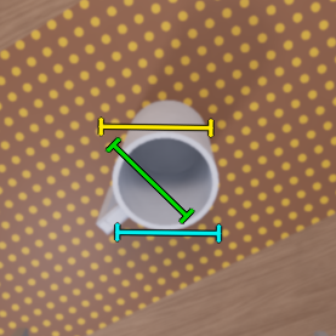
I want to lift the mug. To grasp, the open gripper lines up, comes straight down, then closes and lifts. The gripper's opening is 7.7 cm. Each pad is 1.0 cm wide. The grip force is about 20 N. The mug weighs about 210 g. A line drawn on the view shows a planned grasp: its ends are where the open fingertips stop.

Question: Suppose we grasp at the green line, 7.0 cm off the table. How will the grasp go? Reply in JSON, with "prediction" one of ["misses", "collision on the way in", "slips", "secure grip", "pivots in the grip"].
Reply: {"prediction": "secure grip"}
